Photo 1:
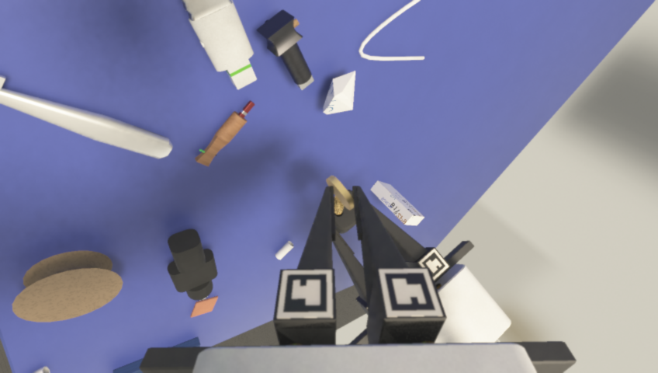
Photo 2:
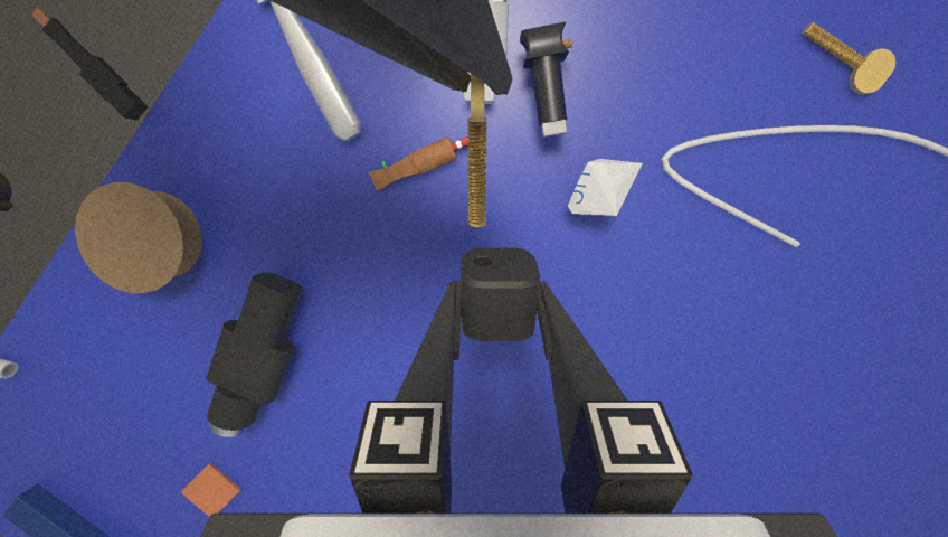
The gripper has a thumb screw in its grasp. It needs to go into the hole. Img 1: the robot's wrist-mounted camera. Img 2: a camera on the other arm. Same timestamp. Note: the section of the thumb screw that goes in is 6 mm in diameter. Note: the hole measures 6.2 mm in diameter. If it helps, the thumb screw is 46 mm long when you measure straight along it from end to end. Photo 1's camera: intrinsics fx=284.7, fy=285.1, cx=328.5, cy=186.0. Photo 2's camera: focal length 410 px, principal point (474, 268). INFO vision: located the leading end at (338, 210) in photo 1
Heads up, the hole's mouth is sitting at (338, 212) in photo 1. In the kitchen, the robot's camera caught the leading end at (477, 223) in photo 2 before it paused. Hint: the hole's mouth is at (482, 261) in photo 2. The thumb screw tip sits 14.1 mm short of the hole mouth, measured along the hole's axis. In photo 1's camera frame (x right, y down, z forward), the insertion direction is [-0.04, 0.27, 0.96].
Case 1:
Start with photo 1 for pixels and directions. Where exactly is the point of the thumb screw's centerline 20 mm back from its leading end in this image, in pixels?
(339, 202)

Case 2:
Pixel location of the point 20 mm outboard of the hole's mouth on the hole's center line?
(341, 206)

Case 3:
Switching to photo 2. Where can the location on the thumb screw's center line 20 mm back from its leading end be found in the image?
(477, 161)

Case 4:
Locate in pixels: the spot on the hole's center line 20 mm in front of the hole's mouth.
(483, 206)

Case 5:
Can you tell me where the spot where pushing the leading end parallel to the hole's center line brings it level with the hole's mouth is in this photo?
(477, 261)

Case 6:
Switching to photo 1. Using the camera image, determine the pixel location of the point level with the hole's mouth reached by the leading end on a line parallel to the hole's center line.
(336, 214)

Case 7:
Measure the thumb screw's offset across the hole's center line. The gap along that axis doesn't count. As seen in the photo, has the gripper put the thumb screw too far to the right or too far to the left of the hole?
It has put it too far to the left.

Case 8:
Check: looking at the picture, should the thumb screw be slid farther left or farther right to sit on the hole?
Farther right

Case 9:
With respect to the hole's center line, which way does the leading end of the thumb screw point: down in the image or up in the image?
Down

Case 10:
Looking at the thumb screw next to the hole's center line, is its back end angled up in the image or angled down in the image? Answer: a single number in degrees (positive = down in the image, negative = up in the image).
-2.6

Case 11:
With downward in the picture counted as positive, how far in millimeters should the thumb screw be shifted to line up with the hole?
-1.5 mm

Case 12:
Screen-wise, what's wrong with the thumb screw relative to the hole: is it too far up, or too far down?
It's too far down on the screen.

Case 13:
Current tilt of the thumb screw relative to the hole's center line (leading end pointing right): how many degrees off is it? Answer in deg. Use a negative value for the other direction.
2.2

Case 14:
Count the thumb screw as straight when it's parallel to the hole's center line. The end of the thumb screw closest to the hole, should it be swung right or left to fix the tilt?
It should be swung left.

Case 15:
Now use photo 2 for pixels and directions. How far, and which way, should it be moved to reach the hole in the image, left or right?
2.0 mm right

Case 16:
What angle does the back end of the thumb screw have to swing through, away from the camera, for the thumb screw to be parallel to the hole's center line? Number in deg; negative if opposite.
-3.4
